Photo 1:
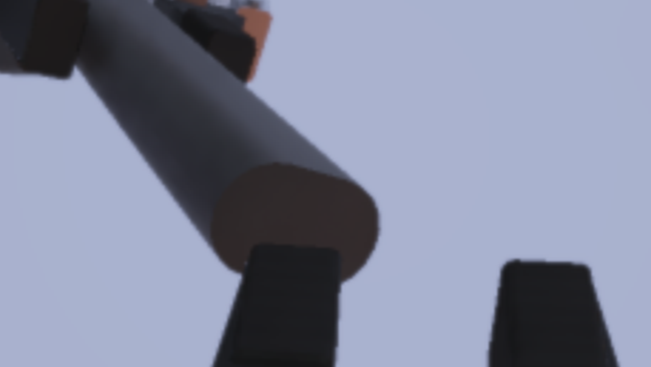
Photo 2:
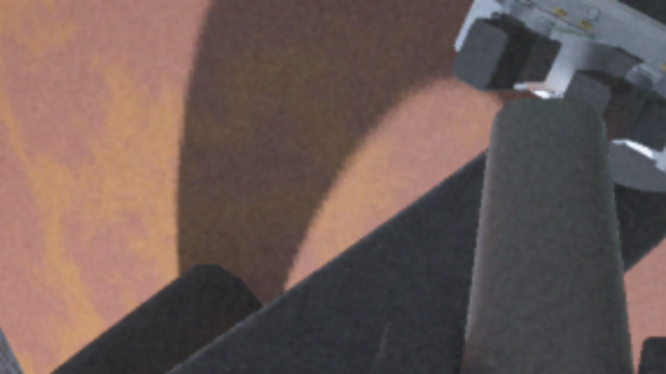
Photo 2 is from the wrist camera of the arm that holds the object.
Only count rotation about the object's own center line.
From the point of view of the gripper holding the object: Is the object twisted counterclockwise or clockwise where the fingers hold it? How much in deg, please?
5° counterclockwise

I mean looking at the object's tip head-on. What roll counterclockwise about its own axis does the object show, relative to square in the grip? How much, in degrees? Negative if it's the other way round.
-5
